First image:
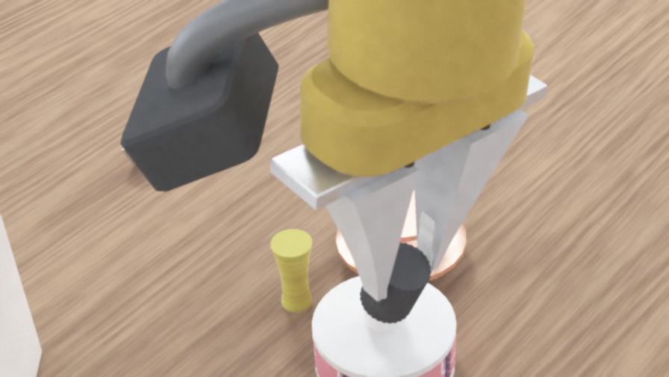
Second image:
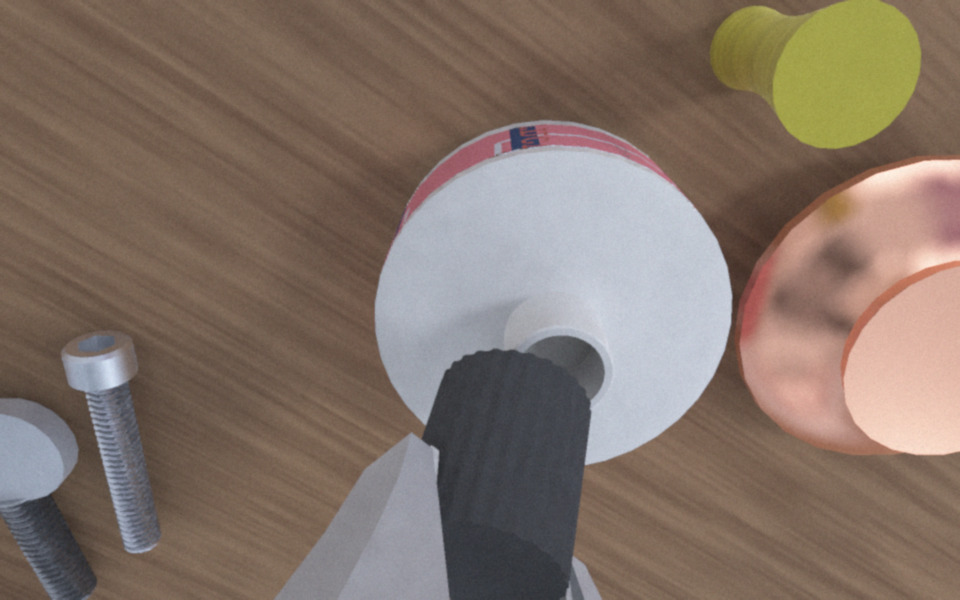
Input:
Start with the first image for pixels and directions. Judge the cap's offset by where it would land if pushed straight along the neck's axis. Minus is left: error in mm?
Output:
1.0 mm
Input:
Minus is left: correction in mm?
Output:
-1.0 mm
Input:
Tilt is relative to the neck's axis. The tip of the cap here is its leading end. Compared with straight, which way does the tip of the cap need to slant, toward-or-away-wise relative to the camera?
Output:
Toward the camera
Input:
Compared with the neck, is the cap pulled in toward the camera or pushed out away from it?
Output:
Pulled in
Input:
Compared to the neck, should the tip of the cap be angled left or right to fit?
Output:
Right.
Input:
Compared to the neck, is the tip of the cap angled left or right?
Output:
Left.
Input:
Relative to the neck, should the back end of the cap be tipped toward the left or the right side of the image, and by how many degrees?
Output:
Toward the left side, 17 degrees
